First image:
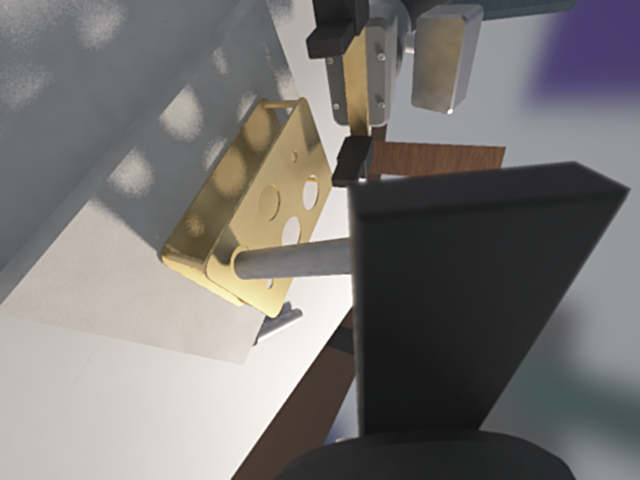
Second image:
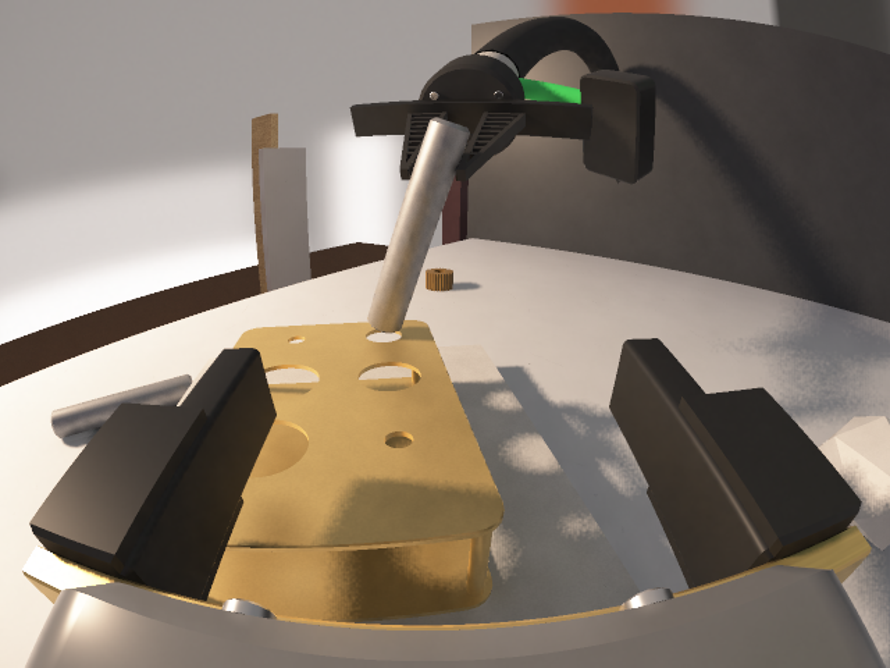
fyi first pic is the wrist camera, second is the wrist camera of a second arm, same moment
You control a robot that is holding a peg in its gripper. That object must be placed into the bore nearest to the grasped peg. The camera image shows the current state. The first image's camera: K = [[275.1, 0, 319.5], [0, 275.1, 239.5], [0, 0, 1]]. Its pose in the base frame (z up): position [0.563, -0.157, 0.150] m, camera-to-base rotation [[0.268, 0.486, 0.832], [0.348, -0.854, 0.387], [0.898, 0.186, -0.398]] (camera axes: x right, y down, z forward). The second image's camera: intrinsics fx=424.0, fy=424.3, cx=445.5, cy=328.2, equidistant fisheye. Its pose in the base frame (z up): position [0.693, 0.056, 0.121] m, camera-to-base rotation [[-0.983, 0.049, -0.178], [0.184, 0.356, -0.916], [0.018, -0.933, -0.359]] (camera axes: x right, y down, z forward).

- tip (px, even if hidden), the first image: (243, 265)
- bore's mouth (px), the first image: (241, 259)
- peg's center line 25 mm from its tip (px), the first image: (276, 262)
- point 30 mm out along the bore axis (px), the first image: (285, 271)
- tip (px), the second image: (383, 325)
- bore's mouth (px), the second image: (383, 335)
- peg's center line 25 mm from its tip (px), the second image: (399, 276)
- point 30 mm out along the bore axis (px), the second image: (381, 269)
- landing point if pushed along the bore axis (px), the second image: (384, 332)
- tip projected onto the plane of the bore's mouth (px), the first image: (238, 264)
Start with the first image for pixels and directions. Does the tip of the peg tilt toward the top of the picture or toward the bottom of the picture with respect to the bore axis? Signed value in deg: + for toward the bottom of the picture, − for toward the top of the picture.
14
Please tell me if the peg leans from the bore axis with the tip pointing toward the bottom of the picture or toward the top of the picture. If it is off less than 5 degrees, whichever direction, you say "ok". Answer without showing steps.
down
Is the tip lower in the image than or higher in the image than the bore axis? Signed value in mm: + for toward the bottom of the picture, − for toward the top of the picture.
3.2
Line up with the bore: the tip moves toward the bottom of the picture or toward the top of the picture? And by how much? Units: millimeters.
up, 3.2 mm
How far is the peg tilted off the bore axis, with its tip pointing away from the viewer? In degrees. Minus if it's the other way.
13
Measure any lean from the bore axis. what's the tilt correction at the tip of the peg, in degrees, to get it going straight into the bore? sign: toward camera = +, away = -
+13°
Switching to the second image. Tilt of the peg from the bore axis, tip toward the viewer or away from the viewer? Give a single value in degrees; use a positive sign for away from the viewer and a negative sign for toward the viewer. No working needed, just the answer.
10
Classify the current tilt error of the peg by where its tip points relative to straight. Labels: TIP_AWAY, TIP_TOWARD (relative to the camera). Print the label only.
TIP_AWAY
